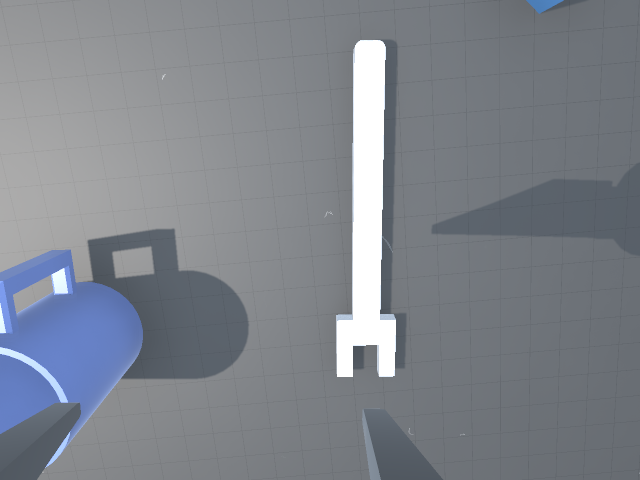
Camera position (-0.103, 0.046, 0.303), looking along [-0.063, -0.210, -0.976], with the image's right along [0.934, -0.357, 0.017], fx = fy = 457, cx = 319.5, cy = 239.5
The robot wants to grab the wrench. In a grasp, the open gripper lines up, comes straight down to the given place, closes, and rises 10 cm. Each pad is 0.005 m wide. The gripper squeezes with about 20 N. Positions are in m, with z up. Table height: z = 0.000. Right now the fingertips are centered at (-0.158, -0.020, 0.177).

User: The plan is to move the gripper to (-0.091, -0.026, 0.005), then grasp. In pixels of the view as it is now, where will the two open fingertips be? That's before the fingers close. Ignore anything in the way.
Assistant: (303, 232) and (431, 236)

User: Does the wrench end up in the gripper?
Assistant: Yes.

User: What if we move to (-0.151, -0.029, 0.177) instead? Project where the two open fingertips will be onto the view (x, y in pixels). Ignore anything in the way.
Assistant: (113, 425) and (392, 430)

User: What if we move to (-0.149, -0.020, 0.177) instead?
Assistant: (106, 398) and (389, 404)

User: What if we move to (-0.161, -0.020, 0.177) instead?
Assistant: (71, 411) and (353, 417)

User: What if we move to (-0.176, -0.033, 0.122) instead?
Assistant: (120, 373) and (319, 377)

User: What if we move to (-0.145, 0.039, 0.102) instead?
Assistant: (130, 186) and (327, 192)

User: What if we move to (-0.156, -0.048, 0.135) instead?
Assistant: (167, 404) and (378, 409)

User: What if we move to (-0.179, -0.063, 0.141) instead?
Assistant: (126, 462) and (338, 466)

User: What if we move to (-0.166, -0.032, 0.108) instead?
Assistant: (150, 348) and (337, 352)
